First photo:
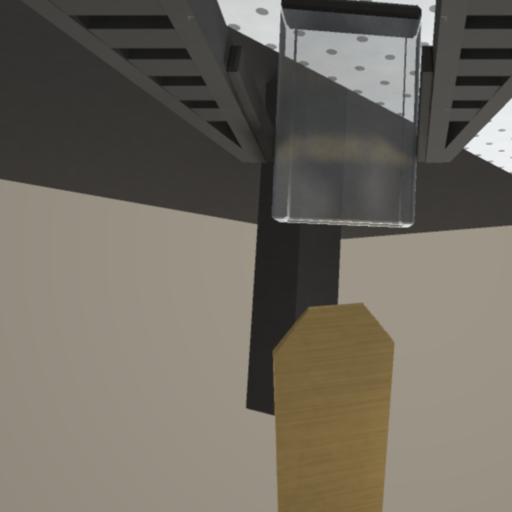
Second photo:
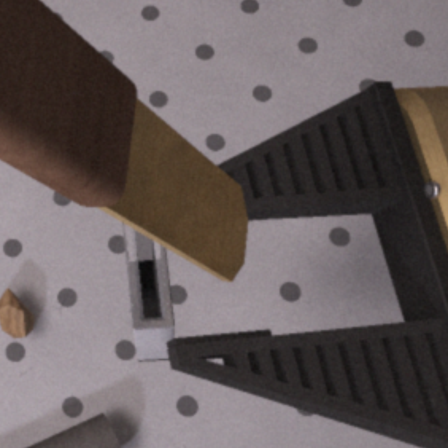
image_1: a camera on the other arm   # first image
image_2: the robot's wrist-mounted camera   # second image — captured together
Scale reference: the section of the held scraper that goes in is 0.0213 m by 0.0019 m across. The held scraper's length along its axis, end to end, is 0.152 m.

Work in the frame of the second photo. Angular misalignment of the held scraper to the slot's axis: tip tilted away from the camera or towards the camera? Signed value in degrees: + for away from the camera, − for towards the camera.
5
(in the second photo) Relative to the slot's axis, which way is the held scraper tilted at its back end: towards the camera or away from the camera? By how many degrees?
towards, 5°
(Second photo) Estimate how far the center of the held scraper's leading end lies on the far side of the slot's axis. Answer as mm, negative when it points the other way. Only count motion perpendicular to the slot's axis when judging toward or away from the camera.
5.1
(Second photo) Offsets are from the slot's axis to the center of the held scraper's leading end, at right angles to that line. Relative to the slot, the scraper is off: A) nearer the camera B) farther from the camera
B
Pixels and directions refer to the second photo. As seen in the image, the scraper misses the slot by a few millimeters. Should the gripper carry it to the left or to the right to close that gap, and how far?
To the left, 20.9 mm
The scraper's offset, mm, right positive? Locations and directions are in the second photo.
20.9 mm
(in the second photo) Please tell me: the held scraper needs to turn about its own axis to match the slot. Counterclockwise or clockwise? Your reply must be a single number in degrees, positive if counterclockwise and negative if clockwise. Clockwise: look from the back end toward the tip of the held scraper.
14
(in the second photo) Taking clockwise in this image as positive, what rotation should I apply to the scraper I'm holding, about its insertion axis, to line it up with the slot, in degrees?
-14°
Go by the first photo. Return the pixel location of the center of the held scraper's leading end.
[336, 306]
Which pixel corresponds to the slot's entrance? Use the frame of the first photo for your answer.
[344, 223]
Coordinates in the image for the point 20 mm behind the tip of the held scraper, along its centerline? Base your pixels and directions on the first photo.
[334, 402]
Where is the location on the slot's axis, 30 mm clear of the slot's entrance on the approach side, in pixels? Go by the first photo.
[338, 363]
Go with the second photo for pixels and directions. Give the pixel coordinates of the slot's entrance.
[147, 269]
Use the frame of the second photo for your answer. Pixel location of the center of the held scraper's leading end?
[244, 242]
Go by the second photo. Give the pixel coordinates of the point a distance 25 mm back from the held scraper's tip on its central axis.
[204, 213]
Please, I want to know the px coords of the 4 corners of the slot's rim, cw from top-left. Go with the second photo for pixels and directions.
[133, 224], [151, 222], [162, 316], [143, 317]
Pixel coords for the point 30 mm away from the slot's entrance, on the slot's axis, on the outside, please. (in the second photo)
[145, 233]
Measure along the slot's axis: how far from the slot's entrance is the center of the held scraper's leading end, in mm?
15.9 mm
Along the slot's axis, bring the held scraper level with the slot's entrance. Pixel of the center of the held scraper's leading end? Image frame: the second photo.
[239, 261]
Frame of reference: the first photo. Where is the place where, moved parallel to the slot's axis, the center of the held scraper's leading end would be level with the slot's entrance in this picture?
[340, 213]
